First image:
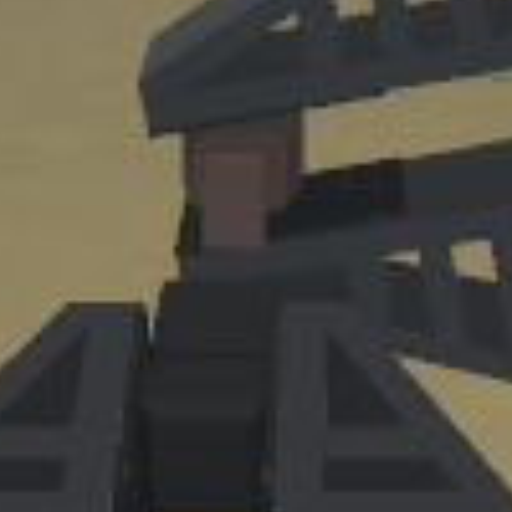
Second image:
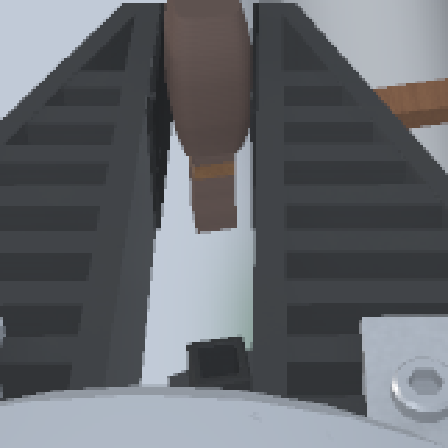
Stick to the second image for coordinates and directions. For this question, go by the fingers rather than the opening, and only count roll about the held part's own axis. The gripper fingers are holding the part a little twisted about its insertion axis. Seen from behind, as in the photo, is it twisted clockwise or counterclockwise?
Counterclockwise
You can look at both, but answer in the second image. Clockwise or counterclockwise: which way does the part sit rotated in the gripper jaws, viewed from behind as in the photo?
Counterclockwise
